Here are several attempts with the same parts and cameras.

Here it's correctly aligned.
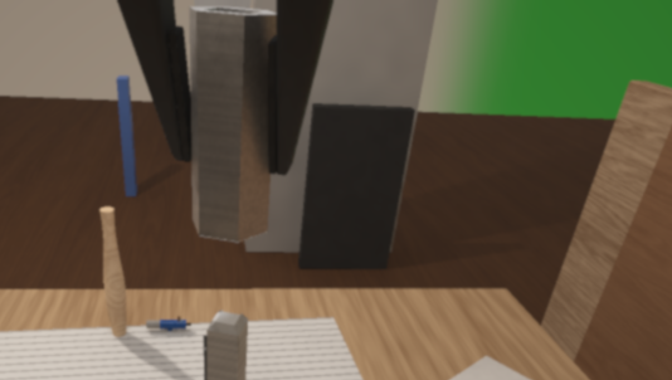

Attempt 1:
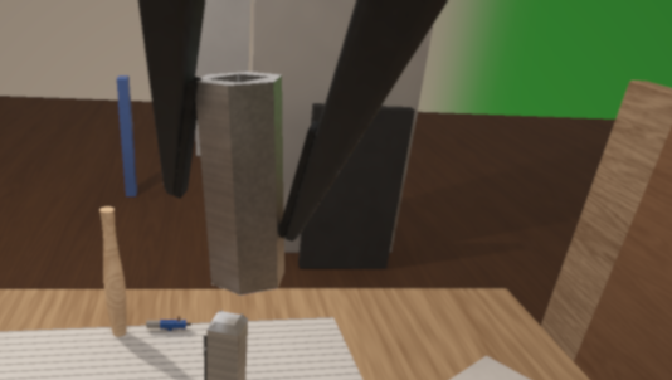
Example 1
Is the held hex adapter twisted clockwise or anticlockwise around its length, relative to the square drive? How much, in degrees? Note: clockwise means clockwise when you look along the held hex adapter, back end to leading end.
clockwise, 26 degrees
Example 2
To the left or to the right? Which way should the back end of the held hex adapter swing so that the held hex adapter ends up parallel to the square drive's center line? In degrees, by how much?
right, 5 degrees
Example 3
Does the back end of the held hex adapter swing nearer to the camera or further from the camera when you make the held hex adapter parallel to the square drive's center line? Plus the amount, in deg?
nearer, 2 degrees
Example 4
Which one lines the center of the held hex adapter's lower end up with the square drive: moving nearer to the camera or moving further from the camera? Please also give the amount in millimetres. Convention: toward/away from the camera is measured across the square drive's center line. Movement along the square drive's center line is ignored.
further, 3.9 mm
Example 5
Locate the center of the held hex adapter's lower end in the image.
(248, 278)

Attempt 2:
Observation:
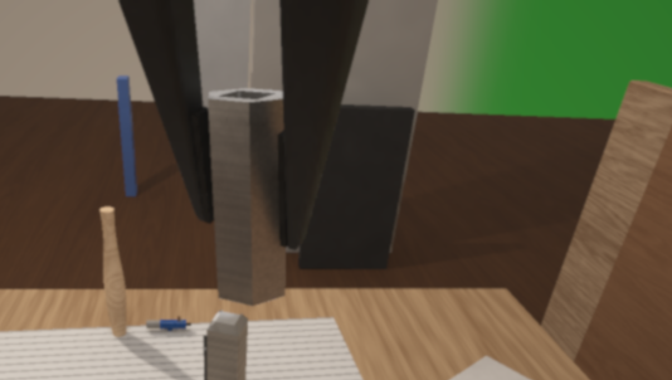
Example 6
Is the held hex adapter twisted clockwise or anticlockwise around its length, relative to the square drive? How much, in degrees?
clockwise, 11 degrees
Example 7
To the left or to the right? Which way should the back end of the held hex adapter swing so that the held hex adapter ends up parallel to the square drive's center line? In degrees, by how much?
right, 3 degrees
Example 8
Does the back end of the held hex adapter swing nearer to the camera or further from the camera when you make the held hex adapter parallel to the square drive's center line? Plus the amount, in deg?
nearer, 3 degrees
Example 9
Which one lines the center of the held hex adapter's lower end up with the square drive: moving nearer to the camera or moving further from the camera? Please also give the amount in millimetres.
further, 2.8 mm
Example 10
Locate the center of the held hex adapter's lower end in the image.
(251, 288)

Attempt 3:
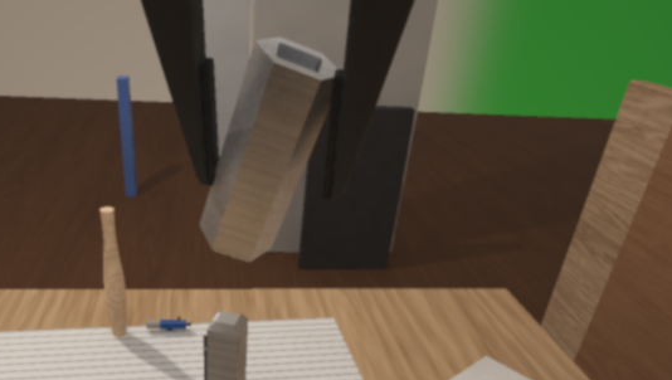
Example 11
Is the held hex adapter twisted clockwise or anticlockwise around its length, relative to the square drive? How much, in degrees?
anticlockwise, 12 degrees
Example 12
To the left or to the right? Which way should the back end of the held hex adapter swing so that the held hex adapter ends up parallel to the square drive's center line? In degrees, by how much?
left, 15 degrees
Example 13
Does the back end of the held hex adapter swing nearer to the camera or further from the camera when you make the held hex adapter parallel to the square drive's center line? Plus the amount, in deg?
further, 12 degrees
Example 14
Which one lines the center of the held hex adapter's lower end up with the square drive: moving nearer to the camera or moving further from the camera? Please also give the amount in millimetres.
nearer, 4.2 mm
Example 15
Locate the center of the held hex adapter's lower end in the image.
(235, 237)

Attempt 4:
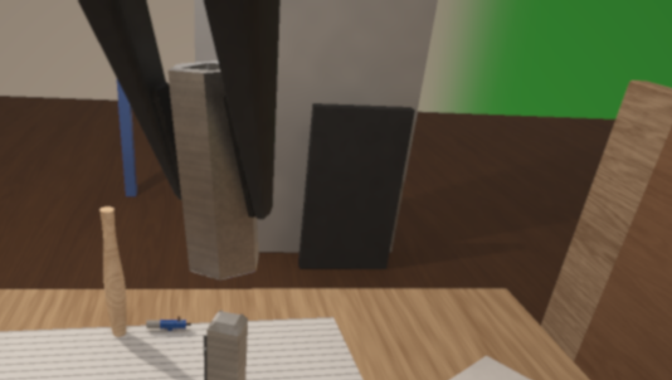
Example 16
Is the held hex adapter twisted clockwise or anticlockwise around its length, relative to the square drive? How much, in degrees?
clockwise, 19 degrees
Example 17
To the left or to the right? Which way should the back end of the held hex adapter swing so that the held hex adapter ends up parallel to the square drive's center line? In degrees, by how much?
right, 5 degrees
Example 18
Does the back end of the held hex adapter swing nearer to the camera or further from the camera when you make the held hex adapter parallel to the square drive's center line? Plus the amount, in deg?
nearer, 1 degree
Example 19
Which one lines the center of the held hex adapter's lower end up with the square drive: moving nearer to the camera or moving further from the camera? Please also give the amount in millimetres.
nearer, 1.7 mm
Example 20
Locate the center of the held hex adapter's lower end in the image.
(225, 263)

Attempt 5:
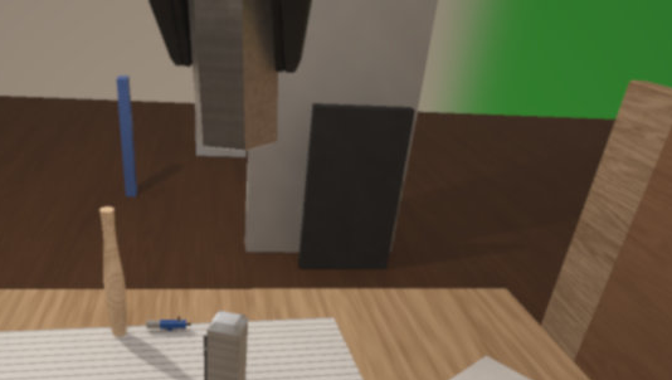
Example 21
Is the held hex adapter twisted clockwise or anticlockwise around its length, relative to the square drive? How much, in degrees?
clockwise, 1 degree
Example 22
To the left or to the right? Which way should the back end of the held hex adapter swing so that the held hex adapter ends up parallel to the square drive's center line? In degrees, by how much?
right, 3 degrees
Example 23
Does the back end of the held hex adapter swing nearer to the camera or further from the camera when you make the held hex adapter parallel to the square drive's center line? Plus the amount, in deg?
further, 1 degree
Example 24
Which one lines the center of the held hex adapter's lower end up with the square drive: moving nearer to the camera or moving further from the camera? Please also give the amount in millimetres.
nearer, 0.7 mm
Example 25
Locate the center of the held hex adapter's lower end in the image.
(236, 138)

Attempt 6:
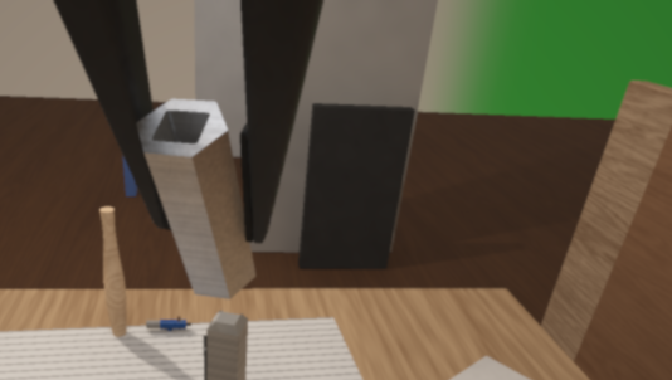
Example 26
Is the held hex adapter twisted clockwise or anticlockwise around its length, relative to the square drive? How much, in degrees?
anticlockwise, 1 degree
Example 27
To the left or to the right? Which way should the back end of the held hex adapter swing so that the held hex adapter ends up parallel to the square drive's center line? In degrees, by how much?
right, 10 degrees
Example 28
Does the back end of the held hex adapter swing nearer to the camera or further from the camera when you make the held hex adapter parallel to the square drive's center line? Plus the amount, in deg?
further, 24 degrees
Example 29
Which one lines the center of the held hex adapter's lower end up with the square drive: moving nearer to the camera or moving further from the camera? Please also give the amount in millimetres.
nearer, 4.7 mm
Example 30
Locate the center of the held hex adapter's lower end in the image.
(221, 272)

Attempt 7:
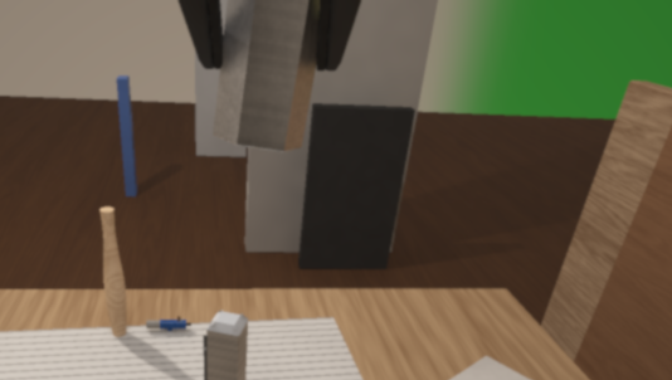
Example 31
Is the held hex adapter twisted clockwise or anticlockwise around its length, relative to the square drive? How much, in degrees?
anticlockwise, 19 degrees
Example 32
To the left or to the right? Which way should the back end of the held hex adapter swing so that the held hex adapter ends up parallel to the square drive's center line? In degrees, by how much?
left, 6 degrees
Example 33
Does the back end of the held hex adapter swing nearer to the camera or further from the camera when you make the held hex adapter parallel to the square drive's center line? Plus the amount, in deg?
nearer, 6 degrees
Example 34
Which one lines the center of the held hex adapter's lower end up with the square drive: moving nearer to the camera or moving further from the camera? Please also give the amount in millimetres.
further, 7.6 mm
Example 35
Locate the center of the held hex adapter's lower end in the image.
(257, 141)
